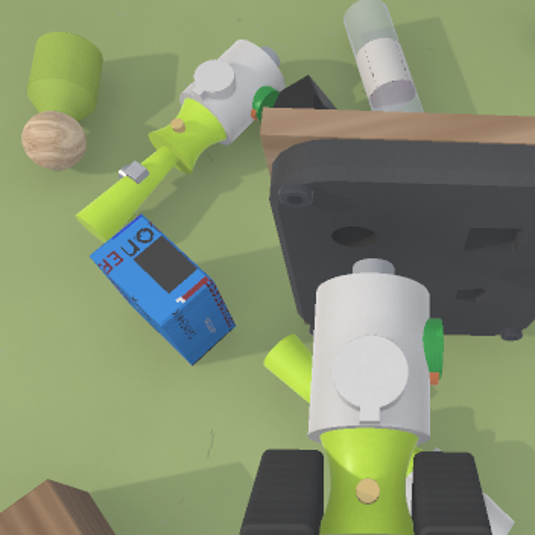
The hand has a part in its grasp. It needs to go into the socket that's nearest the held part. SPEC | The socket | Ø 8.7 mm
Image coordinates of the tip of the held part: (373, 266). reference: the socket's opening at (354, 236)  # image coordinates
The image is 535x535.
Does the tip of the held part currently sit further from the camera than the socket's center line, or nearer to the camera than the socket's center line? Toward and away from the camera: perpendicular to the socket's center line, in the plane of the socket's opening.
nearer
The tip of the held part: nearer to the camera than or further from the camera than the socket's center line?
nearer
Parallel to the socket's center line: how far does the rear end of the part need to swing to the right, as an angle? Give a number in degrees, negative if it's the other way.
0
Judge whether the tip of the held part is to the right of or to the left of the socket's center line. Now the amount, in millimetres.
right, 4 mm
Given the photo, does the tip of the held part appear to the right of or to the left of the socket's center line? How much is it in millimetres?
right, 4 mm
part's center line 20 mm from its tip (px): (370, 372)
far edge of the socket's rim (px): (354, 246)
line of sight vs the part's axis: 66 degrees
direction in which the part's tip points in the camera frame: [0.01, -0.92, 0.40]
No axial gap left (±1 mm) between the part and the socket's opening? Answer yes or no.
no
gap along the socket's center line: 7 mm
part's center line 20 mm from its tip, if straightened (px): (370, 372)
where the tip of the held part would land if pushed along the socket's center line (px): (374, 232)
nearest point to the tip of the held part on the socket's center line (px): (353, 271)
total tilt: 0 degrees
